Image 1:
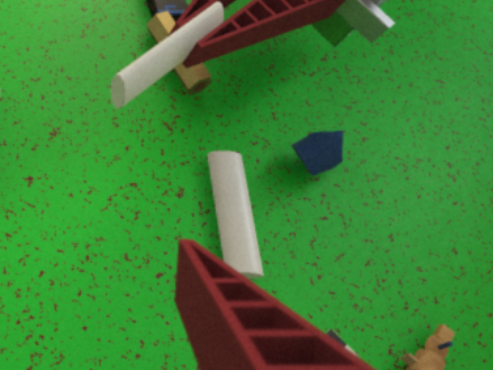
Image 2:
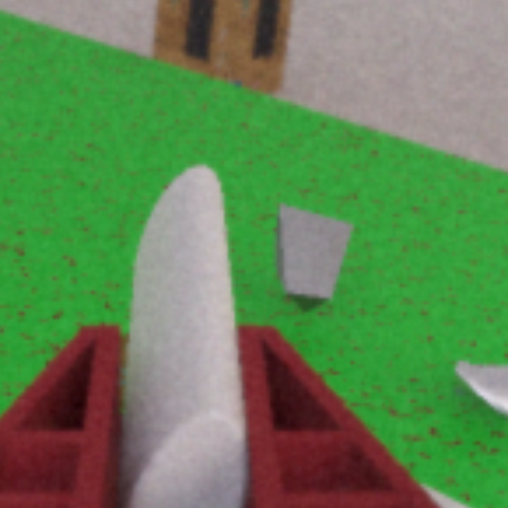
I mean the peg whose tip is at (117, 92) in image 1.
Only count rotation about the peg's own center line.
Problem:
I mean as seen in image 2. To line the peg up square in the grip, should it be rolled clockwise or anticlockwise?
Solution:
Anticlockwise

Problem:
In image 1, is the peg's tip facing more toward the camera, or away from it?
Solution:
Toward

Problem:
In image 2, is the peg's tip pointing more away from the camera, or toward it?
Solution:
Away
